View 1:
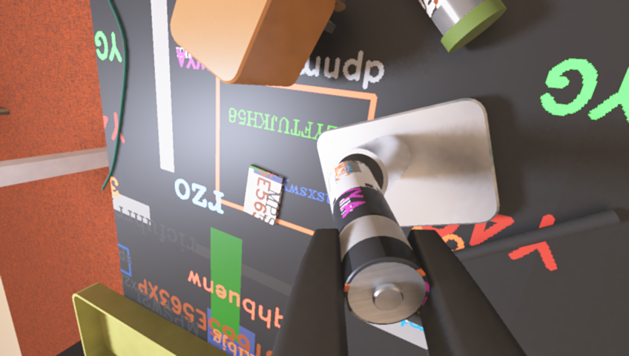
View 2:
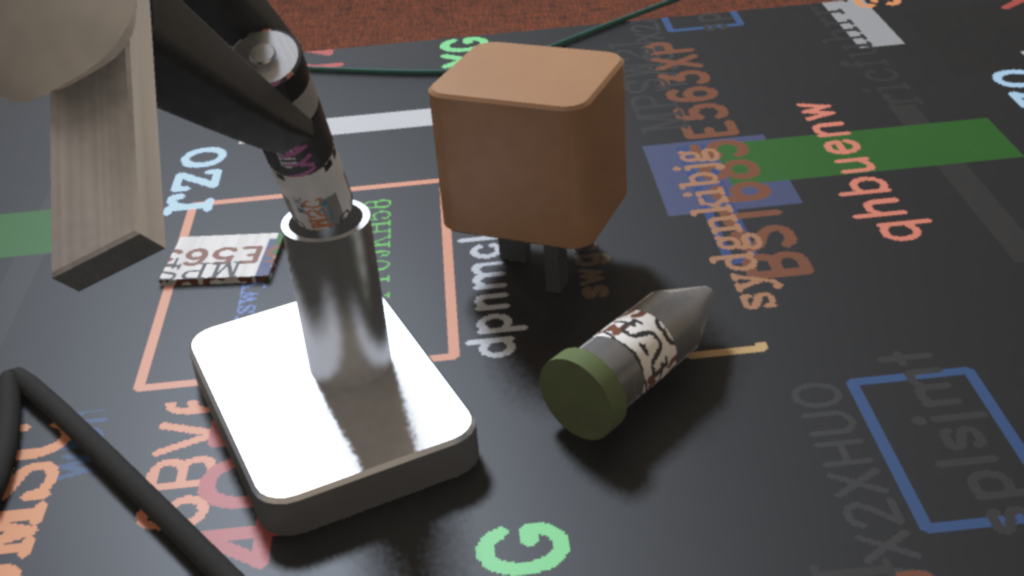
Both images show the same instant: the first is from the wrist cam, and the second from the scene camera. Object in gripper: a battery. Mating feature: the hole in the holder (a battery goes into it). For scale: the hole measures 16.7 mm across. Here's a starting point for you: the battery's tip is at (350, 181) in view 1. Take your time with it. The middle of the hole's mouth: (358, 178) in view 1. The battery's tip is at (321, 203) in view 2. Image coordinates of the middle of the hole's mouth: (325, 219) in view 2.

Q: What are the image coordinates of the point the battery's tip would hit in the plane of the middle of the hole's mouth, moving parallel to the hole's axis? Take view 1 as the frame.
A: (354, 178)
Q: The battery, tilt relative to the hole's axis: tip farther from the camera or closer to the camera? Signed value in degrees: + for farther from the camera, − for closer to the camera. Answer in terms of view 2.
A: +27
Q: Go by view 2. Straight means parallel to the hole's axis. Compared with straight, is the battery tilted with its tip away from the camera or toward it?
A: It's tilted with its tip away from the camera.
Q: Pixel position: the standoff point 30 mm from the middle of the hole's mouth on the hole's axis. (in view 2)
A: (303, 94)
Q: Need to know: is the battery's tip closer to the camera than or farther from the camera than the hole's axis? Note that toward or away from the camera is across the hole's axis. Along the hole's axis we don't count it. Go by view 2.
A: Farther
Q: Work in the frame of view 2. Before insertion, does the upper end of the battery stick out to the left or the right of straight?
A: left
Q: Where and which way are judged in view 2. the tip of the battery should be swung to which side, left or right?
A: left
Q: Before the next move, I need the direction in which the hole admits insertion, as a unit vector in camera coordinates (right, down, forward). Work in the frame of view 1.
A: [0.46, -0.23, 0.86]
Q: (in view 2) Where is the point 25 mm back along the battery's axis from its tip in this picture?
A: (295, 136)
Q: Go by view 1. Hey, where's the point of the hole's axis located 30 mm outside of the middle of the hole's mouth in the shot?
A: (317, 207)
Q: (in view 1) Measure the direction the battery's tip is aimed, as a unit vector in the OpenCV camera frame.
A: [-0.01, -0.37, 0.93]
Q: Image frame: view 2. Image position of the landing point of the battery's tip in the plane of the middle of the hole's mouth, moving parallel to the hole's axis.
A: (323, 216)
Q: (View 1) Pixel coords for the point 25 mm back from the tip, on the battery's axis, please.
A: (362, 219)
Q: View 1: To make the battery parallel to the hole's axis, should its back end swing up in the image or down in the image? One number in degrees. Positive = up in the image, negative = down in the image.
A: +6
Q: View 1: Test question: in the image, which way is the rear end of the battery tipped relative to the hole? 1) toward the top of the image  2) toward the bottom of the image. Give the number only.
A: 2
